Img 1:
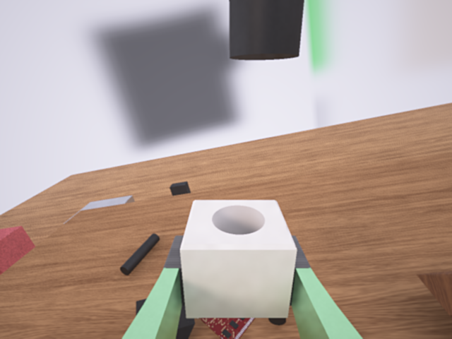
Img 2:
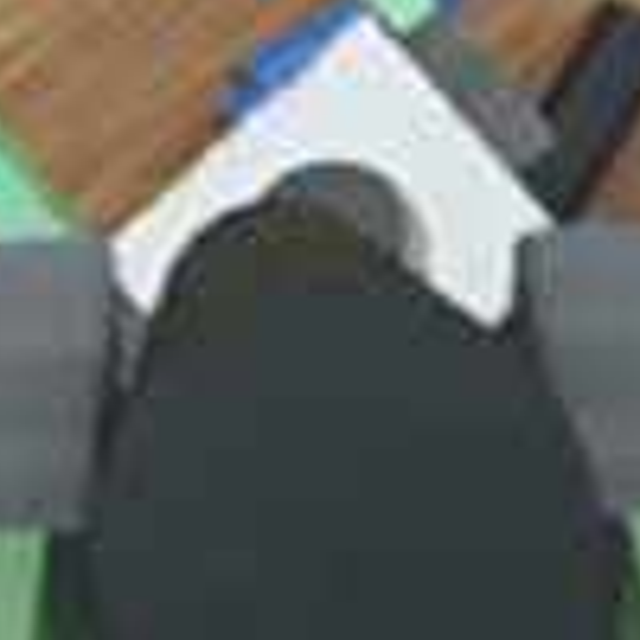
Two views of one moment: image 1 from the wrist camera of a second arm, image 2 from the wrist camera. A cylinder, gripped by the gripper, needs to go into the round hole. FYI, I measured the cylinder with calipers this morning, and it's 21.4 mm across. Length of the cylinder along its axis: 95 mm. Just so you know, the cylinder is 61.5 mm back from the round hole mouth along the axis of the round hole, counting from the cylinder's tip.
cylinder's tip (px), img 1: (263,57)
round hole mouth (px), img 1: (238,218)
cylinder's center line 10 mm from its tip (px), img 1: (265,19)
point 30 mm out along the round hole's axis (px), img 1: (239,150)
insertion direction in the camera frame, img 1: [0.00, 0.93, 0.37]
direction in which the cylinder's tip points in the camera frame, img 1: [0.01, 0.93, 0.37]
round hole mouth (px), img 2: (333,259)
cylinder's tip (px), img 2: (277,324)
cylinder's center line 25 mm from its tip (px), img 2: (288,357)
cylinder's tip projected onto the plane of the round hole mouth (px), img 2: (265,267)
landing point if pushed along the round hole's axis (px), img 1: (254,224)
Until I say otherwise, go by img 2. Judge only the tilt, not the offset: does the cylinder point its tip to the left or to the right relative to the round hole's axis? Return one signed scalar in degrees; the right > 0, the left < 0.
0
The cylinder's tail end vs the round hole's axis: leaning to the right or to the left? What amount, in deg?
0°
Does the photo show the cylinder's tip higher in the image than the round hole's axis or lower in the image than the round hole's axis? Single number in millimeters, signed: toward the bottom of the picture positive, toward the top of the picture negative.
1.0
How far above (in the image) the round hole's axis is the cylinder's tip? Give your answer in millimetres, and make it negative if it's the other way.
-1.0
